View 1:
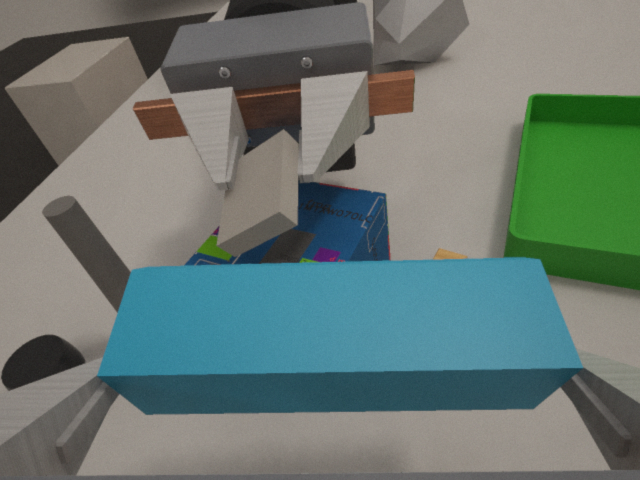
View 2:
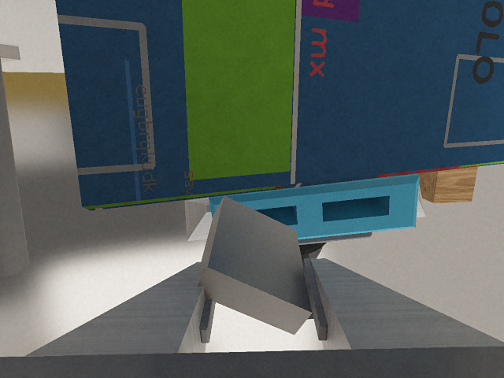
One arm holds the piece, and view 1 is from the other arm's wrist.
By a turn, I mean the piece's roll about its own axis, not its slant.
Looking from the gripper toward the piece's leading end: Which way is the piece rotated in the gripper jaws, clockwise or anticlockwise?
clockwise
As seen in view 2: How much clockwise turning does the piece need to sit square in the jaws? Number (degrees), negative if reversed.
-30.0
